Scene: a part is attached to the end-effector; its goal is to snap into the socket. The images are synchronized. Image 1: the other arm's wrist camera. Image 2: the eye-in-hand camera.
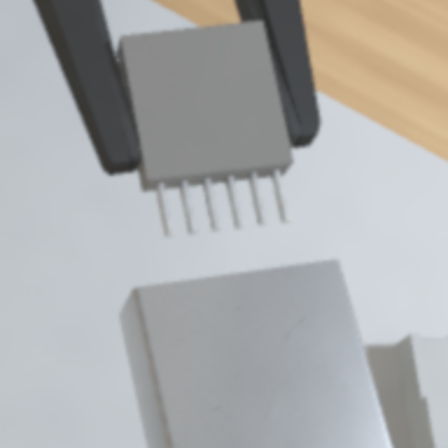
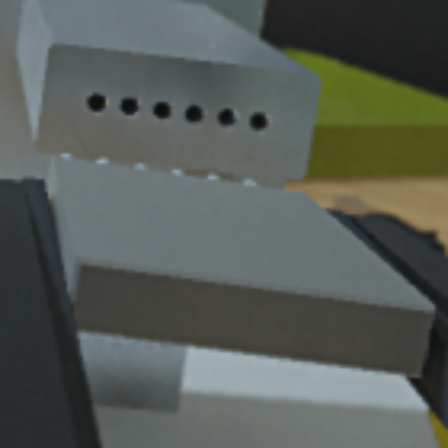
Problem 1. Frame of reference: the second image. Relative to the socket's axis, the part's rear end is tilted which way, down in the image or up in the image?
up
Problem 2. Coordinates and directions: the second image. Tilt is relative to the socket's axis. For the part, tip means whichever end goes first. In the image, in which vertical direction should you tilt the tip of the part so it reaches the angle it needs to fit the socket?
Up
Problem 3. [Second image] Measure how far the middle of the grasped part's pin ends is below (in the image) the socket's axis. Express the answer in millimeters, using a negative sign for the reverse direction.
3.0
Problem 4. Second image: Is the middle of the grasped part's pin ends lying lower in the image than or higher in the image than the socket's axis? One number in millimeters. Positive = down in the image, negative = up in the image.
3.0
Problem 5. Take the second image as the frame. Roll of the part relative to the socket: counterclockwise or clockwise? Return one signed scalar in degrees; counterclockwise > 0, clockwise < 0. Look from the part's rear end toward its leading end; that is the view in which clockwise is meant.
-1
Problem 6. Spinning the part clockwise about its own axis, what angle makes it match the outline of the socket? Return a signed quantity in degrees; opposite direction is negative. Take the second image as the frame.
-1
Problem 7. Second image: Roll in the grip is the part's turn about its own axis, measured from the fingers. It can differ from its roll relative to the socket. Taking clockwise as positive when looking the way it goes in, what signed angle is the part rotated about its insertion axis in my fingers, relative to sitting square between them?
2°
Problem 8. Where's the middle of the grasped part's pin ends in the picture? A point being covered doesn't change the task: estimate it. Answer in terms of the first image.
(227, 229)
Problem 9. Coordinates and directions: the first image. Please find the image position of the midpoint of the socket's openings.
(225, 288)
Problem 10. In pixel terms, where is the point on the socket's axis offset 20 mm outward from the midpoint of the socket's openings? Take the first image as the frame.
(194, 161)
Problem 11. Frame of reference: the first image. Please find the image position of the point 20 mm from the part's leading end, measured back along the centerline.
(202, 105)
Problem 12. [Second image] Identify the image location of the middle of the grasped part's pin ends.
(158, 173)
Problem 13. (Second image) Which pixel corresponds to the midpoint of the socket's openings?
(179, 113)
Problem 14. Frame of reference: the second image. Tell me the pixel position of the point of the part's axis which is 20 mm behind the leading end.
(206, 248)
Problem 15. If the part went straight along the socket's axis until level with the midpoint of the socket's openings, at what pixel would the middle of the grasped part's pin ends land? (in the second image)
(139, 141)
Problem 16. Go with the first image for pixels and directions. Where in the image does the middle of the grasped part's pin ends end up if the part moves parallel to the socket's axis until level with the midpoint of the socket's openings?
(244, 293)
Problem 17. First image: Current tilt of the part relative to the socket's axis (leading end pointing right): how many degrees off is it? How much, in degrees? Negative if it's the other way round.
-3
